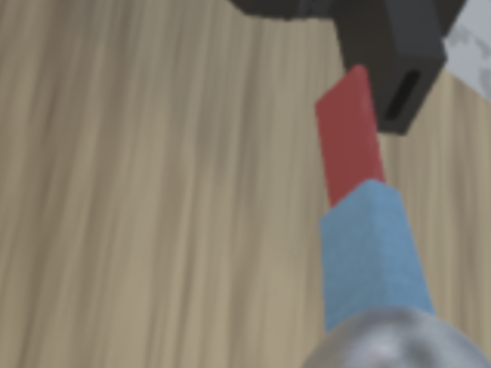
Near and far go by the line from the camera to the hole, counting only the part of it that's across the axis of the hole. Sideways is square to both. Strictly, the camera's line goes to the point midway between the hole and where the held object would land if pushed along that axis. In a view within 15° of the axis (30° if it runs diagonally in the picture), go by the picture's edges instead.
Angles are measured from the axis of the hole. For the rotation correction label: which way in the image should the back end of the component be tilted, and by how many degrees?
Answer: Right, 2°

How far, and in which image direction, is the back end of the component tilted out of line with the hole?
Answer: 2° to the left

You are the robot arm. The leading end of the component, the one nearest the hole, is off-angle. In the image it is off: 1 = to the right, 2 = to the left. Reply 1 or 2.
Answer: 1

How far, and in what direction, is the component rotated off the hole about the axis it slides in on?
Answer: 21 degrees clockwise

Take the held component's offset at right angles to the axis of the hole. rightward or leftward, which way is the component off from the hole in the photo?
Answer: leftward

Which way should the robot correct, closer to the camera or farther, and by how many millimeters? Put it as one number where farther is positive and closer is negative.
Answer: +3.0 mm

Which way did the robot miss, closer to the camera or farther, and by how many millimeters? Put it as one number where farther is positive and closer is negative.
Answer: -3.0 mm
